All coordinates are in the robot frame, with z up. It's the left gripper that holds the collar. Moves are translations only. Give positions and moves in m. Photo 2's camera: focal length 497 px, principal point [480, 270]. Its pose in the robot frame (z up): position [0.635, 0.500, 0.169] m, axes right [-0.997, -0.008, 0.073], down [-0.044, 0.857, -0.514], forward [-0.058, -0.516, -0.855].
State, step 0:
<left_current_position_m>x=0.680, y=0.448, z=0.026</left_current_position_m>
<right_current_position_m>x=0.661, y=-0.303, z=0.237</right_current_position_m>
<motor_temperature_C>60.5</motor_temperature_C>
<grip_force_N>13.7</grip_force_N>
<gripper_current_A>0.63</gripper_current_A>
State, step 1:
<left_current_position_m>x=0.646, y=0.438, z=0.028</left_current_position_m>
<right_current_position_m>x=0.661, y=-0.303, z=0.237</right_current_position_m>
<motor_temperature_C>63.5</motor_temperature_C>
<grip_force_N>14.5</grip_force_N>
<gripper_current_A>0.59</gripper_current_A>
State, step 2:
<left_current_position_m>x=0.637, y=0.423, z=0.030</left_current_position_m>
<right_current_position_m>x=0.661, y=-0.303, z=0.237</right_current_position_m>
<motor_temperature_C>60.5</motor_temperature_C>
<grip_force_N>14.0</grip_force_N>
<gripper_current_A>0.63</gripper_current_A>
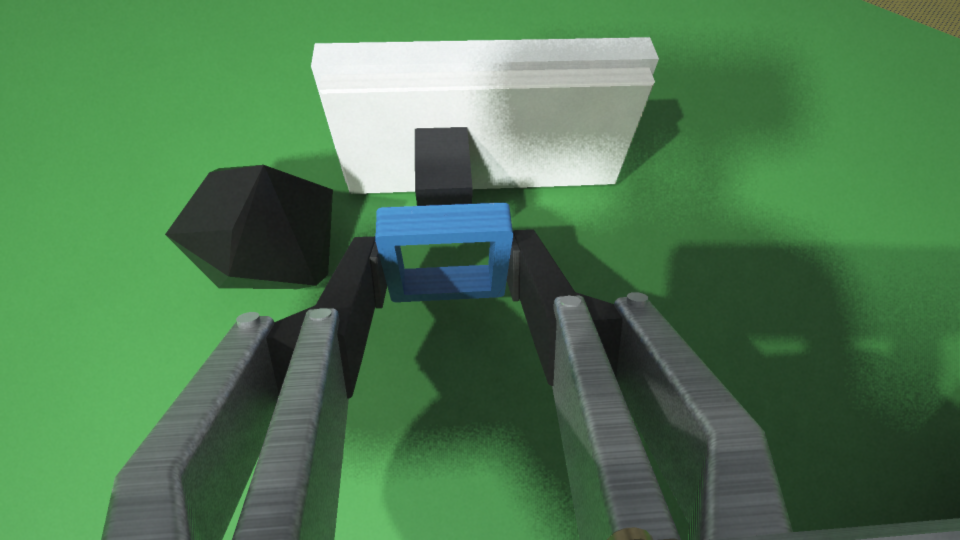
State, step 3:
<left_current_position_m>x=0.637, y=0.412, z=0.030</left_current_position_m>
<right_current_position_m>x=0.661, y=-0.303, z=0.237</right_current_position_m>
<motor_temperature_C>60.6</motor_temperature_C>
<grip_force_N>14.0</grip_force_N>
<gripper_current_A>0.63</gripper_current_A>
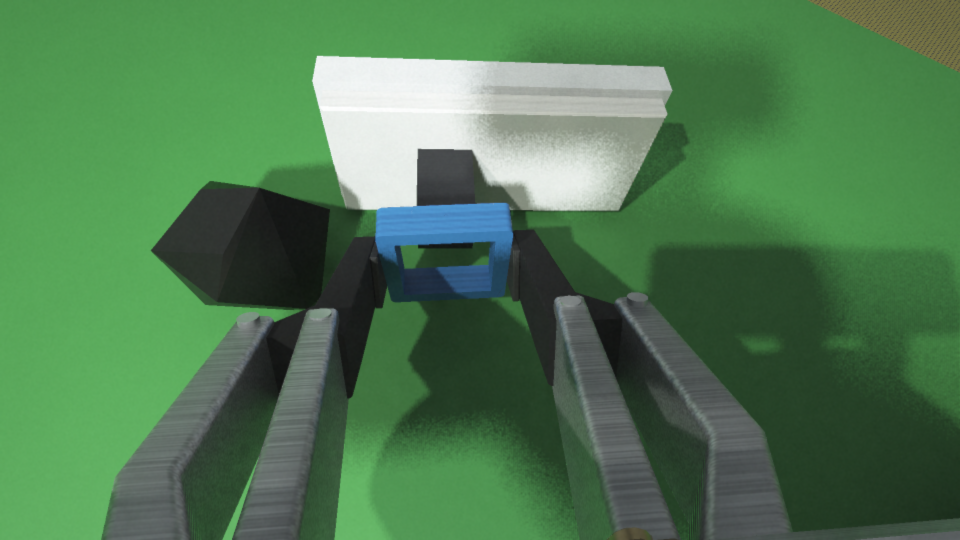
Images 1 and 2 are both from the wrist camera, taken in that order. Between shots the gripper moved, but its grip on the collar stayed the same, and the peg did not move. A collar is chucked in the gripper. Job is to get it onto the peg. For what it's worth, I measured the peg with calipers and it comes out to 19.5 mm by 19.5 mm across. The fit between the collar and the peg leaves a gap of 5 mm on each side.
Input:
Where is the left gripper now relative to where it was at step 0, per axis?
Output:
x=-0.043, y=-0.036, z=0.004
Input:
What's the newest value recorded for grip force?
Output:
14.0 N
